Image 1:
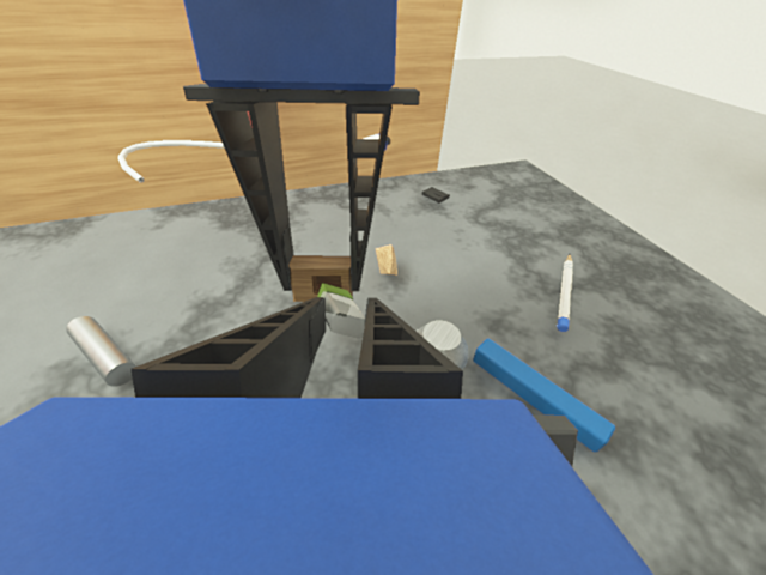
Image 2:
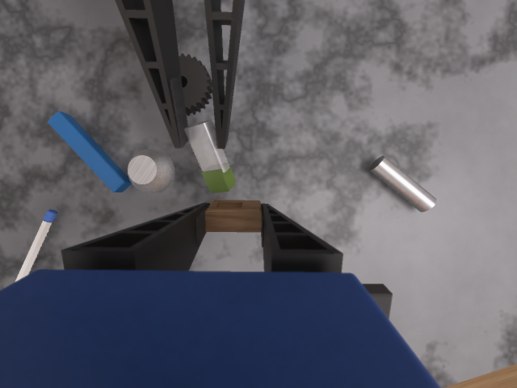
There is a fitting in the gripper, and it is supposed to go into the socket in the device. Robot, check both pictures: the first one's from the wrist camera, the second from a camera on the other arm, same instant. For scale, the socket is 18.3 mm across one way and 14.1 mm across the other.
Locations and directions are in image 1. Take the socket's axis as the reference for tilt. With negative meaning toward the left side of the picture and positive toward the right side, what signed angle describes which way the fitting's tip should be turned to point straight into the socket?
+14°
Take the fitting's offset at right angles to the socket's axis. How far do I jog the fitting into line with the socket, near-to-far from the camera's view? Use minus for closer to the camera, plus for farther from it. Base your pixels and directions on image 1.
+1.4 mm
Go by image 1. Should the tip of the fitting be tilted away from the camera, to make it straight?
No
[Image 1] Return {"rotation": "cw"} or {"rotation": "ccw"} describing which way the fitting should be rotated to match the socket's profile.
{"rotation": "ccw"}
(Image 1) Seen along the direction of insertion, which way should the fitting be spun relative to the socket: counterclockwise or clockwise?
It should be spun counterclockwise.
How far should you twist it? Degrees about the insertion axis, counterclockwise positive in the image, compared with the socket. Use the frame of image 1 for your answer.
+24
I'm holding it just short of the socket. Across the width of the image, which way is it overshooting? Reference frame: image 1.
To the right.
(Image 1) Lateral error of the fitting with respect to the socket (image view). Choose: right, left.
Right
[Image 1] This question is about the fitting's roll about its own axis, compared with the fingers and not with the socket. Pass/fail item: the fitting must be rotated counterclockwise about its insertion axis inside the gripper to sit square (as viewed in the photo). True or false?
True
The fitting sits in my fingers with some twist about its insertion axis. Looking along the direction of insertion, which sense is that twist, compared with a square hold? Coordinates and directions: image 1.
Clockwise
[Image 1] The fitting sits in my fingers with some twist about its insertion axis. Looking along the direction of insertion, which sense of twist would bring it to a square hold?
Counterclockwise
